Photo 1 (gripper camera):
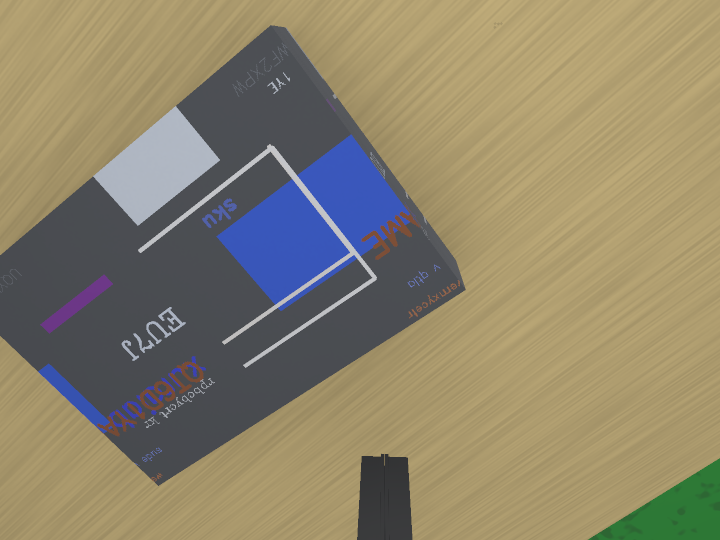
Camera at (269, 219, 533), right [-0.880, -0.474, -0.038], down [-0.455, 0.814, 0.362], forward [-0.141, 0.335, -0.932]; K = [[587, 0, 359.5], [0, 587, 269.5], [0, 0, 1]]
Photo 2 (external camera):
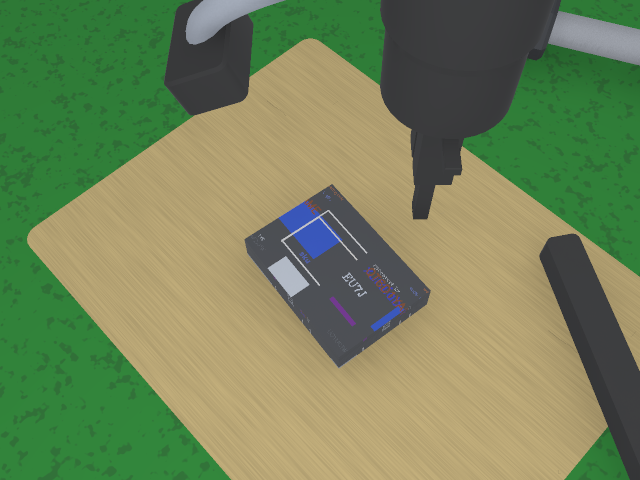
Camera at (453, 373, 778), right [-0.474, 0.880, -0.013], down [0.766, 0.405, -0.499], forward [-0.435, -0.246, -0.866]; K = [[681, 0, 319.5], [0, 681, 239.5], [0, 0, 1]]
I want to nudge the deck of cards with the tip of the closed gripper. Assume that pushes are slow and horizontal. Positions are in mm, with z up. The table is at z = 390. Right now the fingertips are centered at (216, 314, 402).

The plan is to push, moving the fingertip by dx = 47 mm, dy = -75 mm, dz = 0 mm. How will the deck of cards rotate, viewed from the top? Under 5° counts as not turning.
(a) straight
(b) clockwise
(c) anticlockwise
c

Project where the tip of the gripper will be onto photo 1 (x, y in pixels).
(364, 143)

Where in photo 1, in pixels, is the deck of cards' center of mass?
(216, 276)

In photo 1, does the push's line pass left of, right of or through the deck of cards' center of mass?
Right of it
